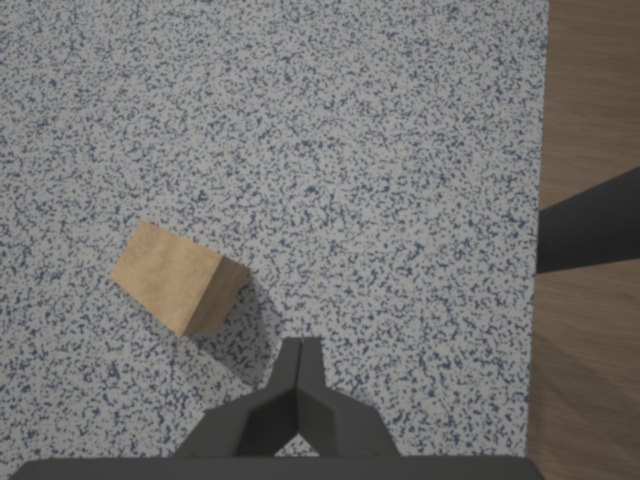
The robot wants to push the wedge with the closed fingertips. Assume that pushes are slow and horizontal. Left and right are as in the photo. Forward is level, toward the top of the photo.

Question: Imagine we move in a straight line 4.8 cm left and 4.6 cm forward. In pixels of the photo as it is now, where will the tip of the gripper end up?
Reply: (189, 242)

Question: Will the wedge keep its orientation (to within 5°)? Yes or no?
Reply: No

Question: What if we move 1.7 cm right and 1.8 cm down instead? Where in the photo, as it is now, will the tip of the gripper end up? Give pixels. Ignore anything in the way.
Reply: (344, 352)

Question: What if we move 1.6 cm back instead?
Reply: (302, 404)

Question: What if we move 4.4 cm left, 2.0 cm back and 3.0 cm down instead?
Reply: (213, 391)

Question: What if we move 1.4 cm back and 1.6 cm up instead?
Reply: (298, 411)

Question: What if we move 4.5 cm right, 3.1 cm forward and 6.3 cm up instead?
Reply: (508, 245)

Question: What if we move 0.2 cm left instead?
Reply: (297, 358)
